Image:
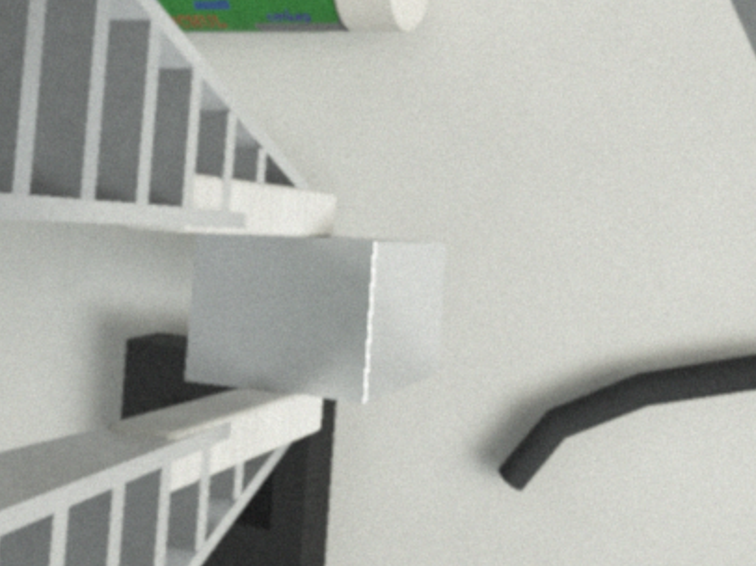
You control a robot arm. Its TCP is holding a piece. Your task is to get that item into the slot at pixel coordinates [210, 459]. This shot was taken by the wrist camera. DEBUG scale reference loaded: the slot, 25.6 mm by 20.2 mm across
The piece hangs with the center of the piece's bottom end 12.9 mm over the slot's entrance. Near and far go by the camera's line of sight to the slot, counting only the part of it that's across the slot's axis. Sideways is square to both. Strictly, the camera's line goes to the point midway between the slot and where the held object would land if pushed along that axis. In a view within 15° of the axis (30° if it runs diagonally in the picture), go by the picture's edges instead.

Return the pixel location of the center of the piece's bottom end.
(364, 301)
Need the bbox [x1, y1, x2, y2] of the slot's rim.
[145, 391, 278, 530]
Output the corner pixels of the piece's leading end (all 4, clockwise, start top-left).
(295, 233), (446, 243), (438, 374), (287, 356)
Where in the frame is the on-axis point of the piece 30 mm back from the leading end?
(280, 312)
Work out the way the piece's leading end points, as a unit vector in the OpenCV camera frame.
[0.33, 0.08, 0.94]
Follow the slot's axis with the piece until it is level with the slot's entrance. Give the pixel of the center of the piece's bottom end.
(395, 293)
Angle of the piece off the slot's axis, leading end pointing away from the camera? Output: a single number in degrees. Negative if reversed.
3.3
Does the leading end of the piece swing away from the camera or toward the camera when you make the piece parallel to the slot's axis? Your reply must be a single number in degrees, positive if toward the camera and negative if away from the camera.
3.3
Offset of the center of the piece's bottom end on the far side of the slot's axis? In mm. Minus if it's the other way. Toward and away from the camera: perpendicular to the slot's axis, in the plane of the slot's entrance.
-43.8
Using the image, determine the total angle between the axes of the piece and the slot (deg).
3.8 degrees
